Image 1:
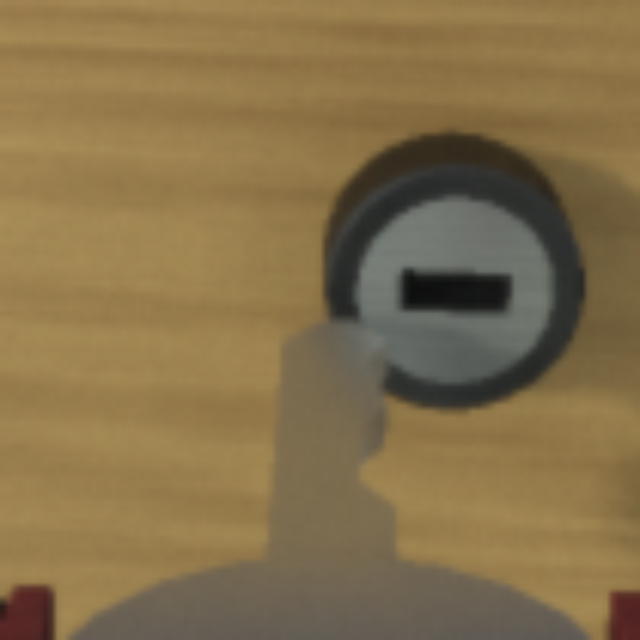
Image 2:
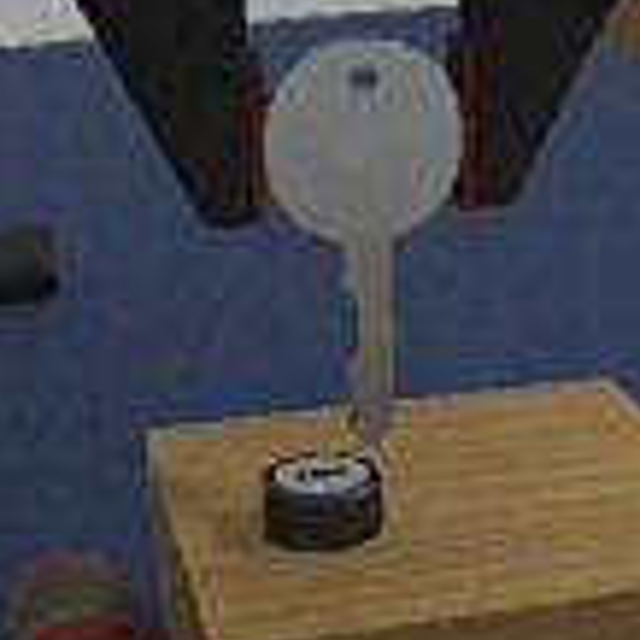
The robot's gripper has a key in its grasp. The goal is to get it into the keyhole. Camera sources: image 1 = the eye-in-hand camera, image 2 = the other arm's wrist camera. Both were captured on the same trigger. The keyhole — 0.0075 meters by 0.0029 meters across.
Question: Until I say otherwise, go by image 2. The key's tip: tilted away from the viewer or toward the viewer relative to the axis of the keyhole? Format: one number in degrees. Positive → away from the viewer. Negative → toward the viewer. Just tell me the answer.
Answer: -4
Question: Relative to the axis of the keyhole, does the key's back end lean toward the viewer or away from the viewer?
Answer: away
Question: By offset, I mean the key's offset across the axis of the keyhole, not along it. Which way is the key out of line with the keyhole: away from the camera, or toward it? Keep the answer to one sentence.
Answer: It is out of line away from the camera.
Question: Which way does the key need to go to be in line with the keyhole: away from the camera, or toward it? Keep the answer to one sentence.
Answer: It needs to go toward the camera.
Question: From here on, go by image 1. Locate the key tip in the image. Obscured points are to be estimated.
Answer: (338, 338)
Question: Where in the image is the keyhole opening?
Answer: (455, 292)
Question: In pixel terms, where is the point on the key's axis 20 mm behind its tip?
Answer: (335, 489)
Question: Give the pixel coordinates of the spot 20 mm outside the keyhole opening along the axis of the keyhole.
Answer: (477, 411)
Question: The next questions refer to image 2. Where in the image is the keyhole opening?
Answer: (321, 474)
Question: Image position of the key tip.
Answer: (368, 443)
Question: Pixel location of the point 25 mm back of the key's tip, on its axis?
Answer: (363, 274)
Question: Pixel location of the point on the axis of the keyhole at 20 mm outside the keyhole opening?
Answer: (315, 341)
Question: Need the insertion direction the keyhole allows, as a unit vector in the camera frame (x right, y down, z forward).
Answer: [-0.02, 0.90, 0.43]
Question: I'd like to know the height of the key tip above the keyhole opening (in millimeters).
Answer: 3
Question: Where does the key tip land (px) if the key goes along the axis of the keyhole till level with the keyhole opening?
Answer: (369, 460)
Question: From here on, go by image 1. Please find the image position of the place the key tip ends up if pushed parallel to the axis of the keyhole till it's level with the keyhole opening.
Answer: (337, 324)
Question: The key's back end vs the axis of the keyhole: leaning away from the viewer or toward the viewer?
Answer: away
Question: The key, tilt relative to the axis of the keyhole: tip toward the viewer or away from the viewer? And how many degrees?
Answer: 4° toward
